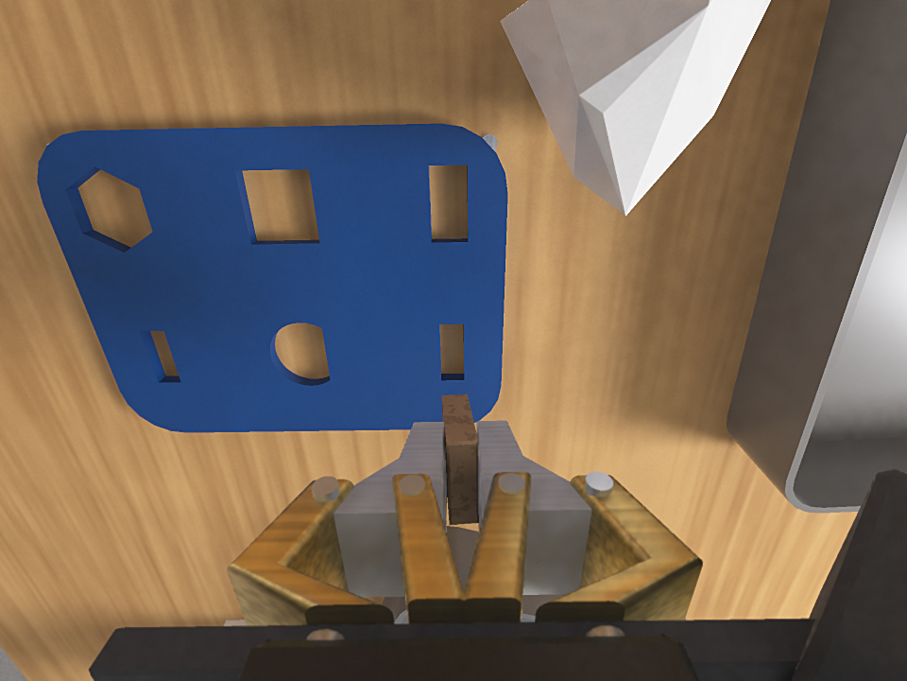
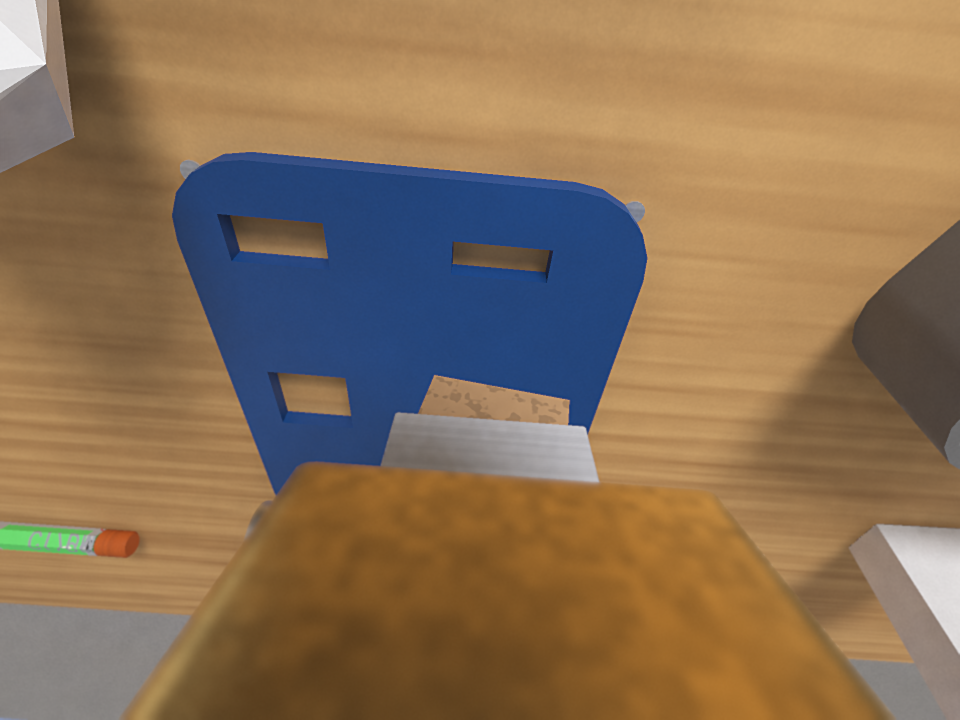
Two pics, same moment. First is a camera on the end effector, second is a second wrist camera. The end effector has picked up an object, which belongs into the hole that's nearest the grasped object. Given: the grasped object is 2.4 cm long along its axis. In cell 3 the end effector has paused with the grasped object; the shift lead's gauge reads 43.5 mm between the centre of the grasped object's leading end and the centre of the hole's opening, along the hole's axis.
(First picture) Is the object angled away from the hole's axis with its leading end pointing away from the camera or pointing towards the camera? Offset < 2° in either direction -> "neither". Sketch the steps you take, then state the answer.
If it were straight, the object would be seen about 37° from end-on
It's seen about 29° from end-on
Its tail end leans 37 - 29 = 8° towards the camera, so its leading end points away from the camera
Final answer: Away
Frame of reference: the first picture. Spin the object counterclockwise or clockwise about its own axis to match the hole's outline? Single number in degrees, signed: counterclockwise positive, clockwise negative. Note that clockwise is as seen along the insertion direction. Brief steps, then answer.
Across its leading end, its midline runs from (445, 430) to (465, 429)
Matched to the hole, that would run from (445, 430) to (465, 429)
So it's rolled about 0°
Final answer: 0
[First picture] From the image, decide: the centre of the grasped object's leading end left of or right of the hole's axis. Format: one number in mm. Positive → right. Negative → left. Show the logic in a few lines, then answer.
Leading end at (455, 429), hole at (452, 353)
Gap along the axis ≈ 43.5 mm
Pushed straight in, it lands at (455, 352)
Its miss has a component of 3.2 px right
Scale that way ≈ 2.86 px/mm
Offset = 3.2 / 2.86 = 1.1 mm
Final answer: 1.1
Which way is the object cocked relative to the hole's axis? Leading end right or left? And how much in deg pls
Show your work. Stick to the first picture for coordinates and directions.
Leading end at (455, 429)
20 mm back along its center line: (461, 473)
If it were straight, that would be at (455, 485)
The difference has a component of 6.0 px right
At about 4.55 px/mm, that's 6.0 / 4.55 = 1.3 mm
Its tail end leans asin(1.3 / 20) = 4° that way, so its leading end points left
Final answer: 4° left
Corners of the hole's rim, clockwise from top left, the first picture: (439, 324), (463, 324), (464, 380), (441, 380)
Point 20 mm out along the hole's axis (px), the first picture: (451, 383)
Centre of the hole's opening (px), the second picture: (500, 262)
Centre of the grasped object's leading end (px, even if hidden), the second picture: (499, 401)
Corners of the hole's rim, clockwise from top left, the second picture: (452, 241), (553, 250), (546, 283), (451, 274)
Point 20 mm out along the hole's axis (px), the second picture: (500, 315)
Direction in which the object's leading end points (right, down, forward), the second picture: [0.19, -0.59, 0.79]
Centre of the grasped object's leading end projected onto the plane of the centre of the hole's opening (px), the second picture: (500, 258)
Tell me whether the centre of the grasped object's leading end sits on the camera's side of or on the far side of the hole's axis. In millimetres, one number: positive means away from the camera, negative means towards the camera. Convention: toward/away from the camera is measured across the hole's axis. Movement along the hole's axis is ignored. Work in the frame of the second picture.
-1.1
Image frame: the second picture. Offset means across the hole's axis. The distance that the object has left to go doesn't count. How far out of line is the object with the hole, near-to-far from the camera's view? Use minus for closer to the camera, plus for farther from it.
-1.1 mm
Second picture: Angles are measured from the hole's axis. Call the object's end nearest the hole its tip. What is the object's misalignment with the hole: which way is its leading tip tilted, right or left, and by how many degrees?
Right, 9 degrees
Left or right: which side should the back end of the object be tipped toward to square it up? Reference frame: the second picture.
Right
